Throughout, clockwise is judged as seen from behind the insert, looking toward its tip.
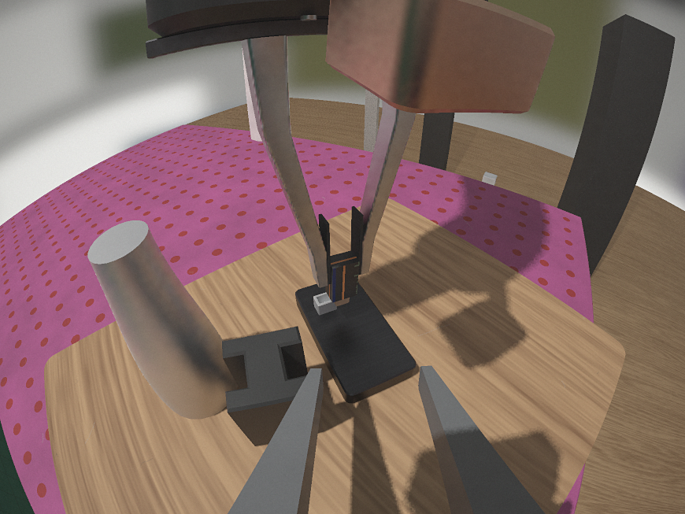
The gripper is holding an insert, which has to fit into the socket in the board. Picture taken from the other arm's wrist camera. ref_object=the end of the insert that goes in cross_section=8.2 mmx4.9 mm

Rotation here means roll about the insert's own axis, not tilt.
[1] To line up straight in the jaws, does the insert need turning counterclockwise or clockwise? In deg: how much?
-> 0°
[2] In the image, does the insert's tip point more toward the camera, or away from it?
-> away
